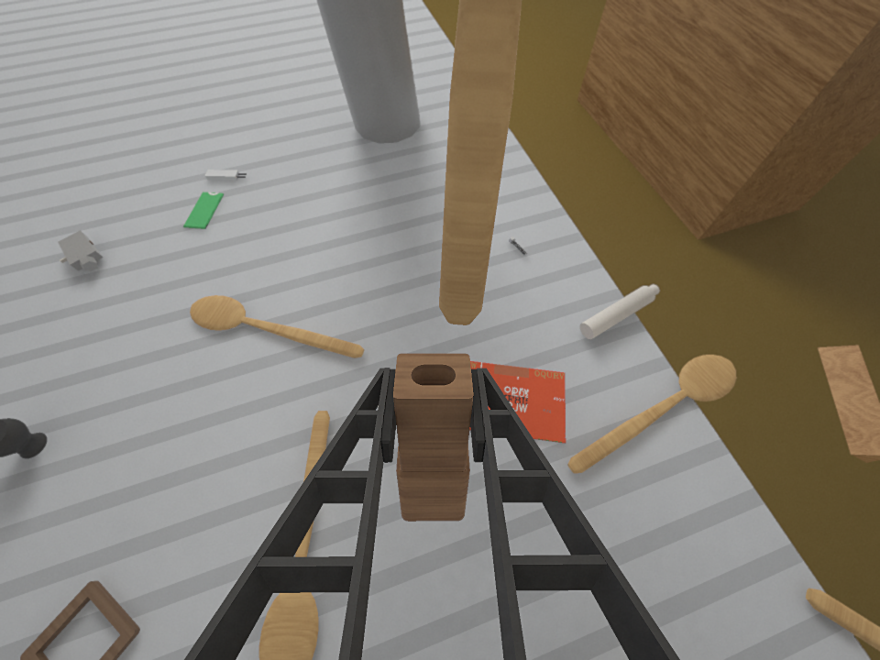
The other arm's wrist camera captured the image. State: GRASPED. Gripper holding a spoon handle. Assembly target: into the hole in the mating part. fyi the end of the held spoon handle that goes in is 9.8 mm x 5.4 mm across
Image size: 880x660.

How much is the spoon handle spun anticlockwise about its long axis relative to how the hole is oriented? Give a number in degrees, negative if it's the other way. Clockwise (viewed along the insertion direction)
-5

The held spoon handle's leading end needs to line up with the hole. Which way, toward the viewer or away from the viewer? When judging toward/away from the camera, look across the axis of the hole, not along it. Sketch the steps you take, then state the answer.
Leading end at (459, 320), hole at (433, 374)
Gap along the axis ≈ 20.4 mm
Pushed straight in, it lands at (455, 379)
Its miss has a component of 3.7 px toward the viewer
Scale that way ≈ 2.8 px/mm
Offset = 3.7 / 2.8 = 1.3 mm
=> Away

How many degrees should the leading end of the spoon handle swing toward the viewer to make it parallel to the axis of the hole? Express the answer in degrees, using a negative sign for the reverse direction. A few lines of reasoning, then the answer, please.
If it were straight, the spoon handle would be seen about 50° from end-on
It's seen about 50° from end-on
Its back end leans 50 - 50 = 0°
=> 0

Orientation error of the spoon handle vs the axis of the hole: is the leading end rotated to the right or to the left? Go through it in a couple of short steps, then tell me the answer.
Leading end at (459, 320)
50 mm back along its center line: (484, 61)
If it were straight, that would be at (474, 60)
The difference has a component of 10.3 px to the right
At about 6.79 px/mm, that's 10.3 / 6.79 = 1.5 mm
Its back end leans asin(1.5 / 50) = 2° that way, so its leading end points to the left
=> Left
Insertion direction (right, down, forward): [-0.01, 0.75, 0.66]
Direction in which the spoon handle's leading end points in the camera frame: [-0.04, 0.75, 0.66]
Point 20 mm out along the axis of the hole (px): (433, 317)
